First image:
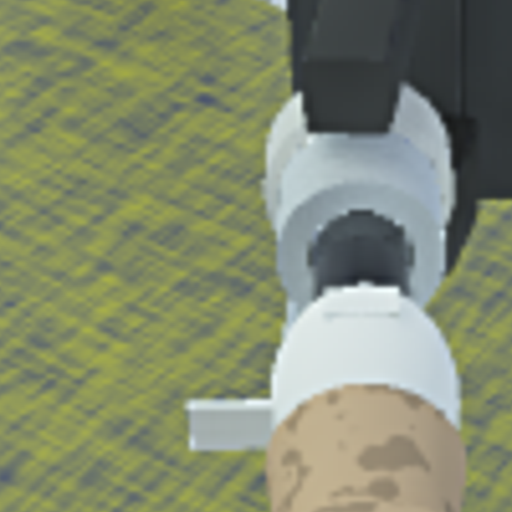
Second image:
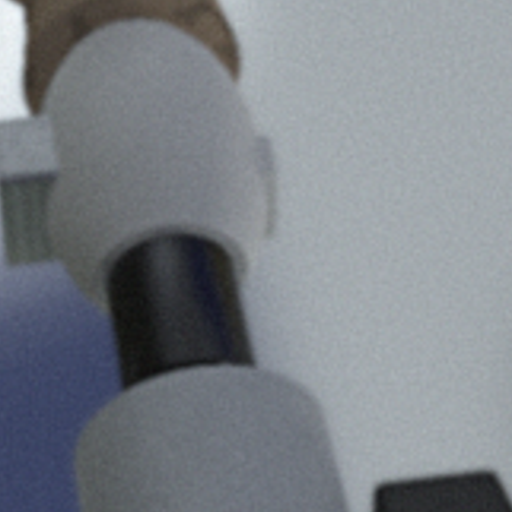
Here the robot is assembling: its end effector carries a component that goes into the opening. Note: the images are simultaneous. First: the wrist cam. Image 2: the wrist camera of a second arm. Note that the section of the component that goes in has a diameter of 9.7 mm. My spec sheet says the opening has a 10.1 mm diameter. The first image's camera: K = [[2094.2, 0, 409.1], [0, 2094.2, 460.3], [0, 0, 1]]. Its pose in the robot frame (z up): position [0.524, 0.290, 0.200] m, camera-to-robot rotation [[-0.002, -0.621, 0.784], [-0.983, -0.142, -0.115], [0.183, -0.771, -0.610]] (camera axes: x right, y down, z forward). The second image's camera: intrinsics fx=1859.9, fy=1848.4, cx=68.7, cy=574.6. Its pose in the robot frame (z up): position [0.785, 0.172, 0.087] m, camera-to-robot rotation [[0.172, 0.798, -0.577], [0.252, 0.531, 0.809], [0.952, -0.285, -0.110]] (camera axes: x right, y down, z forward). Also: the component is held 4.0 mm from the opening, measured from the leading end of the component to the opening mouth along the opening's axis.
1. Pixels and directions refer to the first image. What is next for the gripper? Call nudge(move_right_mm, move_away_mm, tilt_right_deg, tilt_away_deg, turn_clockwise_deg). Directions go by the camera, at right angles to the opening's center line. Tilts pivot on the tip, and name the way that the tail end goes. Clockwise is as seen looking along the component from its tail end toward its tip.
nudge(0.0, 0.1, 0, 0, 0)
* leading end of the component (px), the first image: (362, 276)
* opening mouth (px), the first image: (361, 257)
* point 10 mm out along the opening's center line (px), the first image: (362, 307)
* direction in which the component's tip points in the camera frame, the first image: [-0.03, -0.57, 0.82]
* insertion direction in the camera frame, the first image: [-0.03, -0.57, 0.82]
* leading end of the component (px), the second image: (194, 403)
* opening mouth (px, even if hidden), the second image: (201, 448)
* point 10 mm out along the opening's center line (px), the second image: (180, 339)
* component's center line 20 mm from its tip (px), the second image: (155, 201)
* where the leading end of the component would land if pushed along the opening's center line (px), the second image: (202, 448)
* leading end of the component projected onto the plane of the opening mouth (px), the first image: (361, 256)
